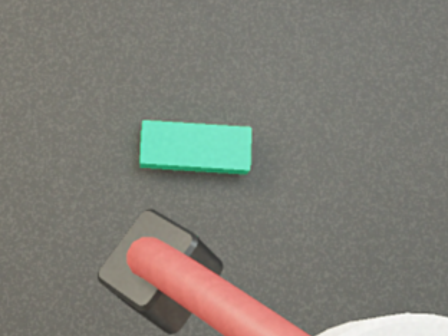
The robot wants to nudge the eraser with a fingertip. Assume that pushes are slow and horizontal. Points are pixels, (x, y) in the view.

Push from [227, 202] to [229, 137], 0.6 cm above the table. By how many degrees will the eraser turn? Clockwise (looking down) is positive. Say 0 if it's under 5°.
-39
